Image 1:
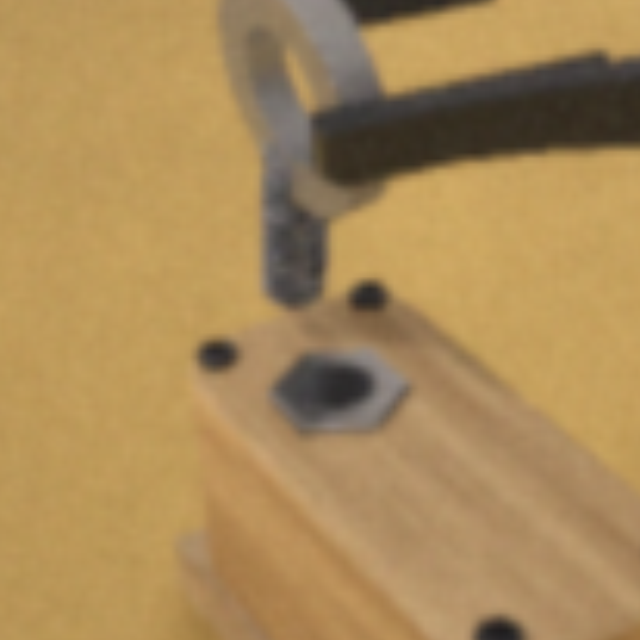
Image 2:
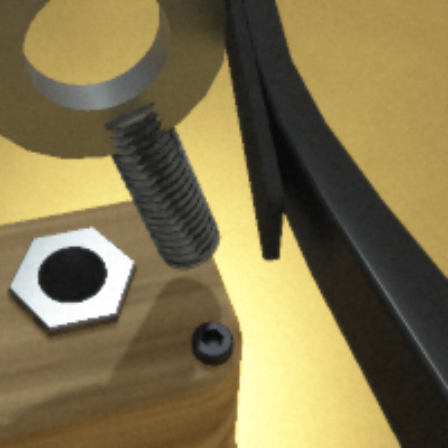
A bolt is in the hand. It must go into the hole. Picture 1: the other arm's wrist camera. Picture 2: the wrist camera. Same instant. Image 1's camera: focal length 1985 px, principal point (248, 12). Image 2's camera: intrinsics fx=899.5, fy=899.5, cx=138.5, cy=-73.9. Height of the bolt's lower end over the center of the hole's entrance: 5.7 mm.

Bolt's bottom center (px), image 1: (293, 284)
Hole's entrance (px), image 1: (338, 385)
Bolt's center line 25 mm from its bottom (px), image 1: (298, 169)
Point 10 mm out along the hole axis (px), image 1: (334, 325)
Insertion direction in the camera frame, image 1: [0.08, 0.90, 0.43]
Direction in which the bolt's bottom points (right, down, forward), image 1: [-0.01, 0.72, 0.69]
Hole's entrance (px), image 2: (72, 274)
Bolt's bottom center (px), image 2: (190, 243)
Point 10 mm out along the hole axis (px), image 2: (69, 228)
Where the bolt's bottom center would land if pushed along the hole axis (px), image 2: (189, 269)
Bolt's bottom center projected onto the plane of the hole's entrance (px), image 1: (295, 317)
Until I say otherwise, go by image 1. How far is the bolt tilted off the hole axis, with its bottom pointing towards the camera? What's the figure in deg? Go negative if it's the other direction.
-18
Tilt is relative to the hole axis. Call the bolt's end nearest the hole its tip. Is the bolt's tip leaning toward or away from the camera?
It's leaning away from the camera.
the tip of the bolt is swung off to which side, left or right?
left
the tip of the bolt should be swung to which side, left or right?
right
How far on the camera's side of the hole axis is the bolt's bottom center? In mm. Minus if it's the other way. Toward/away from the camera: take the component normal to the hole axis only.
-17.4
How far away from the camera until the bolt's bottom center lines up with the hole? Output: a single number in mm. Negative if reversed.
-17.4
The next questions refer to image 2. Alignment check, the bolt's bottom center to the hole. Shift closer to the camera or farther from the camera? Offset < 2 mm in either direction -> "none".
none
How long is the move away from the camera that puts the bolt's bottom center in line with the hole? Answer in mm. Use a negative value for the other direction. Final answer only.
-0.3
